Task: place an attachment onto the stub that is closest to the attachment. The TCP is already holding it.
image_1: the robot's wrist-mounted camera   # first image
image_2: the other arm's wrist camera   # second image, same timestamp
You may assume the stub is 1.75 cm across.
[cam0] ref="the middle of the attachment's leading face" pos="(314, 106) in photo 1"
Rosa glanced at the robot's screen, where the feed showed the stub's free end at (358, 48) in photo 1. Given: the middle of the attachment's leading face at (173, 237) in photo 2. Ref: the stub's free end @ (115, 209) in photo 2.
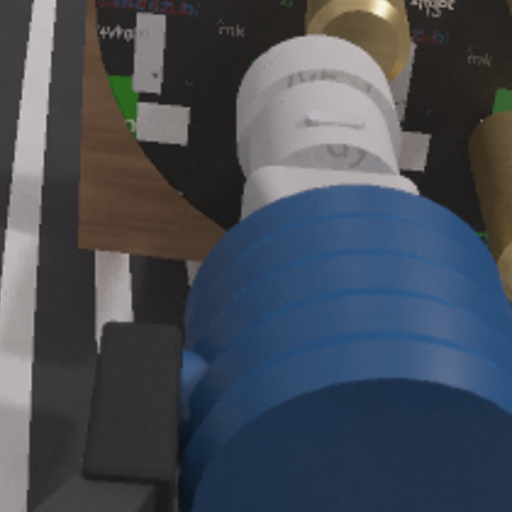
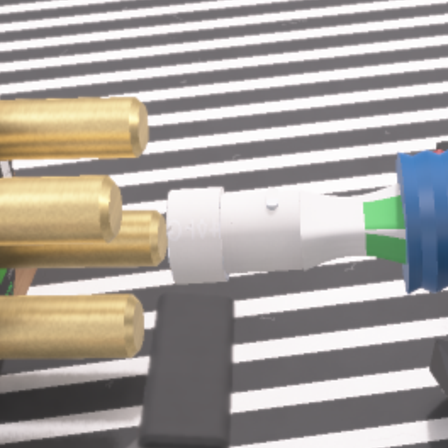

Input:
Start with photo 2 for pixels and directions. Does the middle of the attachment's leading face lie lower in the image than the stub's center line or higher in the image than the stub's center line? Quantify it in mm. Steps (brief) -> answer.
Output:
Leading end at (173, 237), stub at (115, 209)
Gap along the axis ≈ 15.5 mm
Pushed straight on, it lands at (113, 238)
Its miss has a component of 28.9 px down in the image
Scale that way ≈ 3.93 px/mm
Offset = 28.9 / 3.93 = 7.4 mm
=> lower, 7.4 mm
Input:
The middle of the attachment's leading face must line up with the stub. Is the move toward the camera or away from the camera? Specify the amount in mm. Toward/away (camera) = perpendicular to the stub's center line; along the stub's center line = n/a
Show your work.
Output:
Photo 2: leading end at (173, 237), stub at (115, 209)
Photo 1: leading end at (314, 106), stub at (358, 48)
Let g be the gap along the axis, d the offset away from photo 2's camera, and s the offset downward in photo 2
s ≈ 7.4 mm
In photo 2 it looks 14.3 mm out along the axis: 0.97 g + 0.25 d = 14.3
In photo 1 it looks -7.4 mm across the axis (right is positive): 0.67 d - 0.74 s = -7.4
Solving: g = 15.5 mm, d = -2.9 mm
=> away, 2.9 mm
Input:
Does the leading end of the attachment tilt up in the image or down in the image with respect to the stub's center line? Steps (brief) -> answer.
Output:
Leading end at (173, 237)
50 mm back along its center line: (371, 224)
If it were straight, that would be at (372, 233)
The difference has a component of 8.8 px up in the image
At about 4.0 px/mm, that's 8.8 / 4.0 = 2.2 mm
Its tail end leans asin(2.2 / 50) = 3° that way, so its leading end points down in the image
=> down
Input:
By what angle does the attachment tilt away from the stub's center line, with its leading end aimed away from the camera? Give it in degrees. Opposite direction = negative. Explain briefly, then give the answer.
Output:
If it were straight, the attachment would be seen about 78° from end-on
It's seen about 82° from end-on
Its tail end leans 82 - 78 = 4° away from the camera, so its leading end points toward the camera
=> -4
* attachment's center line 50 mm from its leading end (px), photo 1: (340, 287)
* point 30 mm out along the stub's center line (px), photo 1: (363, 127)
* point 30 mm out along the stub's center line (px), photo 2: (231, 207)
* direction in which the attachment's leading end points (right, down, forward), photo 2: [-1.00, 0.06, 0.01]
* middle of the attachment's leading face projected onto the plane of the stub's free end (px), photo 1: (314, 67)
